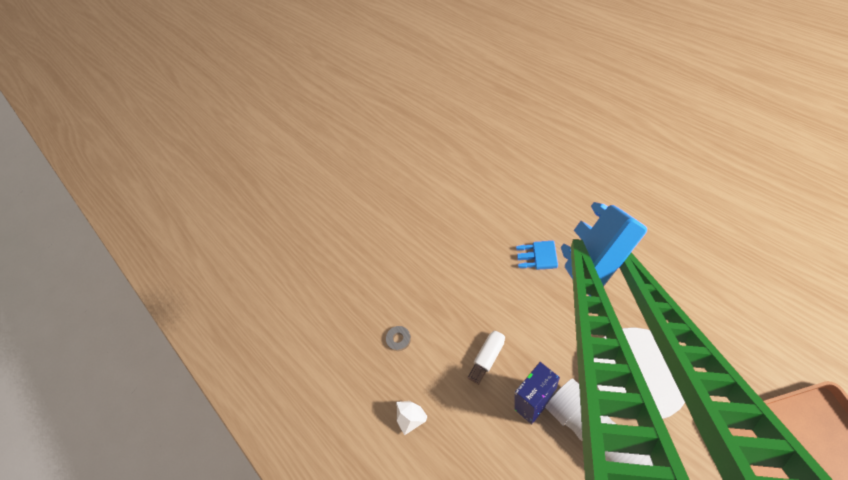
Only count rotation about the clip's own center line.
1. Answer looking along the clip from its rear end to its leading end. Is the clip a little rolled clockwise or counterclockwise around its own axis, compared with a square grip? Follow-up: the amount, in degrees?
clockwise, 26°
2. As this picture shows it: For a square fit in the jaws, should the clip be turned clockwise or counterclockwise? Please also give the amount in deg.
counterclockwise, 26°
